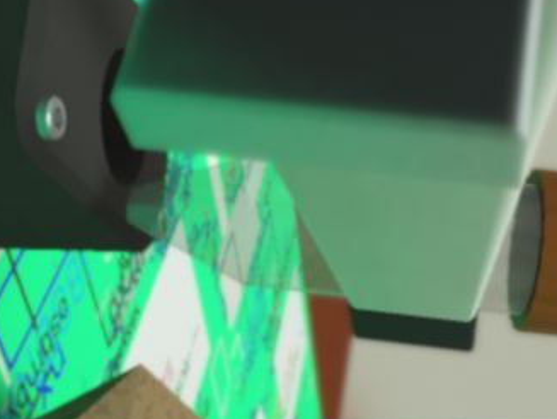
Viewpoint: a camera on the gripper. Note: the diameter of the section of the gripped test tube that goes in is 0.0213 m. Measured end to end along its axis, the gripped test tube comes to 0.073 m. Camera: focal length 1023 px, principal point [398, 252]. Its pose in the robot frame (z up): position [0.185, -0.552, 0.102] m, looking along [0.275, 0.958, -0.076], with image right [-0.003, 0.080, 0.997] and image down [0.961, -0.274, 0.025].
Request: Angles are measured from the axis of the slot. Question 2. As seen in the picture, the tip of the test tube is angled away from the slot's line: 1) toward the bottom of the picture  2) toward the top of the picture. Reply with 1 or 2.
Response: 2
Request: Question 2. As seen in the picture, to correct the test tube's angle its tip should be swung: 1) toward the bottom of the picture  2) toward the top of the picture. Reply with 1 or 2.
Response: 1
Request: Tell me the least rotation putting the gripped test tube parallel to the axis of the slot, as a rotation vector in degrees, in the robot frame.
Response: [7, -7, 0]
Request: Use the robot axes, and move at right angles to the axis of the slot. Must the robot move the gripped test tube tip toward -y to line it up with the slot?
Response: No
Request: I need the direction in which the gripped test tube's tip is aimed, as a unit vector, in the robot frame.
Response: [-0.13, -0.13, -0.98]
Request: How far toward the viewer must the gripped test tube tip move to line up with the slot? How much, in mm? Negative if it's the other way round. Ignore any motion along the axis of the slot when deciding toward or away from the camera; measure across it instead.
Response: -10.6
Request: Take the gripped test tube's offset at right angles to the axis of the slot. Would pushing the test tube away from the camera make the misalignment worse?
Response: No
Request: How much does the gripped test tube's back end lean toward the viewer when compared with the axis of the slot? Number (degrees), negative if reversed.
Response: -9
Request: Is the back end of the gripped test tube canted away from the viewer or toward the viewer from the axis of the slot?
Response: Away
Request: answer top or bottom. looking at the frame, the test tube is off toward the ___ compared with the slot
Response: bottom
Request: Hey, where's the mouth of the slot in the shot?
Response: [125, 117]
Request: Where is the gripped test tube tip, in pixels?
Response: [130, 205]
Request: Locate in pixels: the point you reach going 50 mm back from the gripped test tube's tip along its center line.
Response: [444, 240]
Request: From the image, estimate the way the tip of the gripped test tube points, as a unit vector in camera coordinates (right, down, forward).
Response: [-0.99, -0.11, -0.08]
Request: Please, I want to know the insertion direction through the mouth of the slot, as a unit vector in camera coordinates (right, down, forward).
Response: [-1.00, -0.02, 0.08]
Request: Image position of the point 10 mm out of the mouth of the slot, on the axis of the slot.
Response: [184, 118]
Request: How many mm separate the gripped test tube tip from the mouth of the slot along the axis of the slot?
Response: 4.4 mm
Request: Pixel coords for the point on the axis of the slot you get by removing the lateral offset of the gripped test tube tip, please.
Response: [151, 118]
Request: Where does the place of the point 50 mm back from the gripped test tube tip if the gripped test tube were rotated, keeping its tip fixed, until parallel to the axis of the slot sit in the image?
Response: [449, 212]
